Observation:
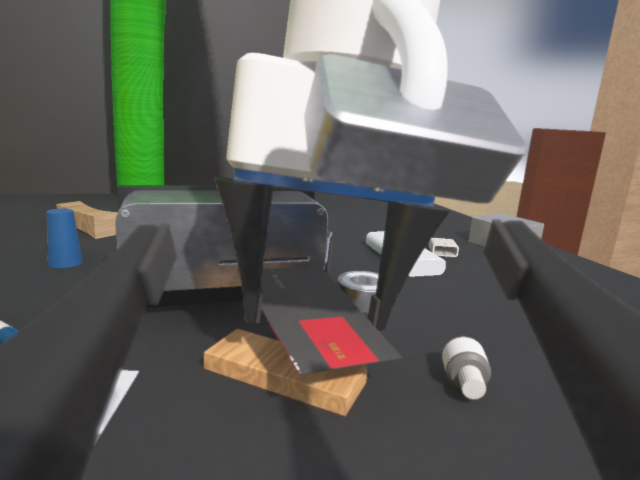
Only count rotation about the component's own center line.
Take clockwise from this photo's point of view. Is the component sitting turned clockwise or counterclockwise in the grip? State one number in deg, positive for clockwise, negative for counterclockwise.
+2
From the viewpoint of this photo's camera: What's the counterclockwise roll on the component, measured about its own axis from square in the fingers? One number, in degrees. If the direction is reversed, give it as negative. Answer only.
-2
